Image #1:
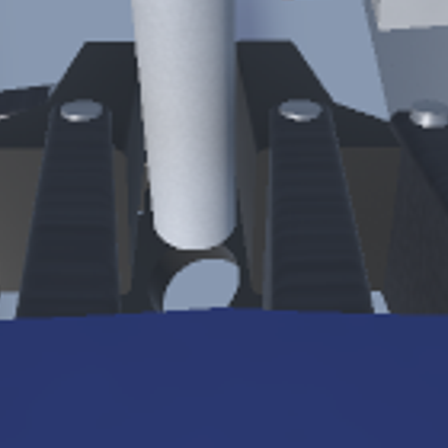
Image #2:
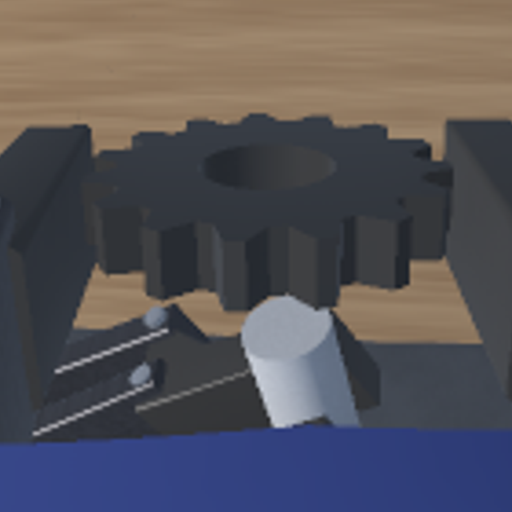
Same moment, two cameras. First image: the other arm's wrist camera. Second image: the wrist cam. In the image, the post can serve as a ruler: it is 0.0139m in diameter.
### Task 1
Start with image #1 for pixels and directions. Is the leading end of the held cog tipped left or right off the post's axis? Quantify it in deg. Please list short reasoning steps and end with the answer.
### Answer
Leading end at [193, 280]
10 mm back along its center line: [208, 301]
If it were straight, that would be at [195, 311]
The difference has a component of 13.8 px right
At about 5.03 px/mm, that's 13.8 / 5.03 = 2.7 mm
Its back end leans asin(2.7 / 10) = 16° that way, so its leading end points left
So: 16 degrees left
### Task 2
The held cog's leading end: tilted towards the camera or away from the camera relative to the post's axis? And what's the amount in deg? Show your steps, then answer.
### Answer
Leading end at [193, 280]
10 mm back along its center line: [208, 301]
If it were straight, that would be at [195, 311]
The difference has a component of 7.3 px away from the camera
At about 4.03 px/mm, that's 7.3 / 4.03 = 1.8 mm
Its back end leans asin(1.8 / 10) = 10° that way, so its leading end points towards the camera
So: 10 degrees towards
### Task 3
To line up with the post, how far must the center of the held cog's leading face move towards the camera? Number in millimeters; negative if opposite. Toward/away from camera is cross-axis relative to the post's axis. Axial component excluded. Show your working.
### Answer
Image #1: leading end at [193, 280], post at [194, 218]
Image #2: leading end at [268, 226], post at [285, 326]
Let g be the gap along the axis, d the offset away from image #1's camera, and s the offset to the right in image #1
s ≈ -0.9 mm
In image #1 it looks 11.8 mm out along the axis: 0.67 g - 0.74 d = 11.8
In image #2 it looks 1.9 mm across the axis (right is positive): 0.95 d + 0.31 s = 1.9
Solving: g = 20.1 mm, d = 2.3 mm
So: 2.3
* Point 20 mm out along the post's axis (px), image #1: [198, 289]
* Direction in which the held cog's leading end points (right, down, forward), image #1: [-0.30, -0.60, -0.74]
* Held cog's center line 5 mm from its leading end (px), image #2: [267, 191]
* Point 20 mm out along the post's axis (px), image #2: [253, 224]
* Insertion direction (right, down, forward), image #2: [0.24, 0.79, 0.56]
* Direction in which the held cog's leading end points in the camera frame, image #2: [0.02, 0.94, 0.35]
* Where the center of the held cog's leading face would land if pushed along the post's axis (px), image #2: [299, 329]
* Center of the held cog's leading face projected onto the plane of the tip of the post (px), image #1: [188, 209]
